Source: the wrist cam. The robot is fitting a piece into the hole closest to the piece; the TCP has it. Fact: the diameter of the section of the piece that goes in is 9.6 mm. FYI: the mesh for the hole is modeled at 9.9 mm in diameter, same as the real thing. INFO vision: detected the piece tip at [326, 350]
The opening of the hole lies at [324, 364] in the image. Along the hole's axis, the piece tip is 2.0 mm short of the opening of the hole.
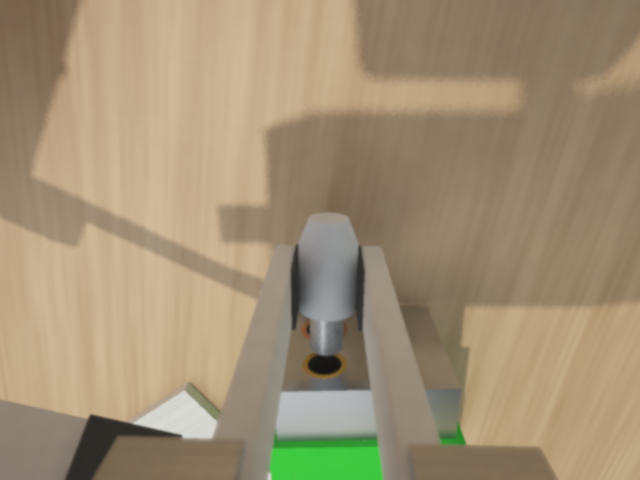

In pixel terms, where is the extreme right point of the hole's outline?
[341, 363]
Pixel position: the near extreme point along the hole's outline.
[324, 375]
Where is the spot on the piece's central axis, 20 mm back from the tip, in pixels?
[327, 287]
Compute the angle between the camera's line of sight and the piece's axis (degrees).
57
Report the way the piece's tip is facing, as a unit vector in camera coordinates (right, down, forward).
[-0.01, 0.94, 0.34]
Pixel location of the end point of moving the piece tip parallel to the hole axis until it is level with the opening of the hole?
[326, 356]
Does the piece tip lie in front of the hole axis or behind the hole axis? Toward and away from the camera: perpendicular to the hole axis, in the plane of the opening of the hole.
Behind
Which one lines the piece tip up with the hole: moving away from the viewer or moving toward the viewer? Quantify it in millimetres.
3.8 mm toward
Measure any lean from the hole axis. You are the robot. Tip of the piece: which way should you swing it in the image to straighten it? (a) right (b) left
a
